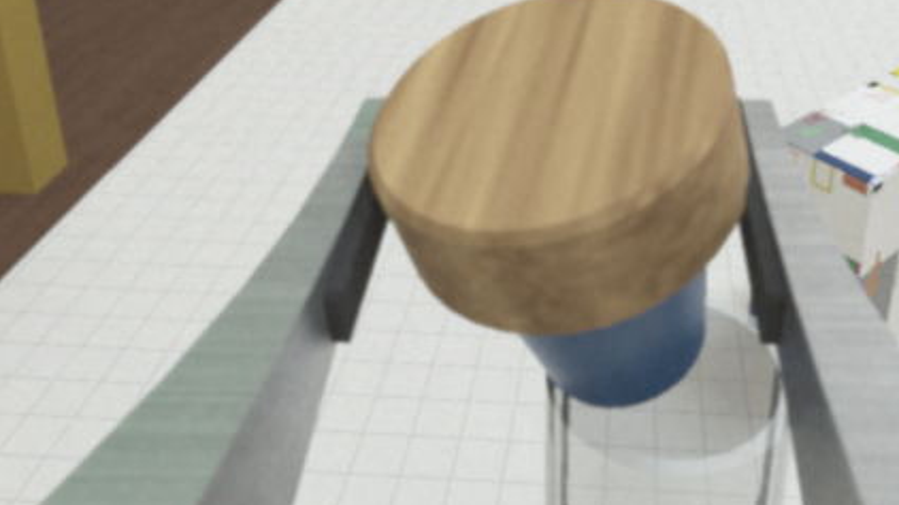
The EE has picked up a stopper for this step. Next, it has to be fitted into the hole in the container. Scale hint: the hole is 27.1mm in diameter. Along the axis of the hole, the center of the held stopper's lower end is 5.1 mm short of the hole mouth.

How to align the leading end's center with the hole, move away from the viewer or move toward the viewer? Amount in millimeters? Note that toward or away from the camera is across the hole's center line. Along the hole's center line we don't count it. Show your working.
Leading end at (622, 329), hole at (671, 370)
Gap along the axis ≈ 5.1 mm
Pushed straight in, it lands at (621, 362)
Its miss has a component of 4.3 px away from the viewer
Scale that way ≈ 5.81 px/mm
Offset = 4.3 / 5.81 = 0.7 mm
Answer: toward, 0.7 mm

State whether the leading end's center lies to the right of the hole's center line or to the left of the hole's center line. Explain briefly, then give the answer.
Leading end at (622, 329), hole at (671, 370)
Gap along the axis ≈ 5.1 mm
Pushed straight in, it lands at (621, 362)
Its miss has a component of 50.4 px to the left
Scale that way ≈ 8.01 px/mm
Offset = 50.4 / 8.01 = 6.3 mm
Answer: left

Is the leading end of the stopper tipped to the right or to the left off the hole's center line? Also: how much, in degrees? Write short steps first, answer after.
Leading end at (622, 329)
30 mm back along its center line: (566, 157)
If it were straight, that would be at (632, 114)
The difference has a component of 59.7 px to the left
At about 9.15 px/mm, that's 59.7 / 9.15 = 6.5 mm
Its tail end leans asin(6.5 / 30) = 13° that way, so its leading end points to the right
Answer: right, 13°

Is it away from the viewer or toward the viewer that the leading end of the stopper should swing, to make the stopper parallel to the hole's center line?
toward
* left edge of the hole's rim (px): (563, 361)
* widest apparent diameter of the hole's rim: 220 px
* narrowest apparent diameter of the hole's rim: 159 px
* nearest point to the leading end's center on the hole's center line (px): (673, 337)
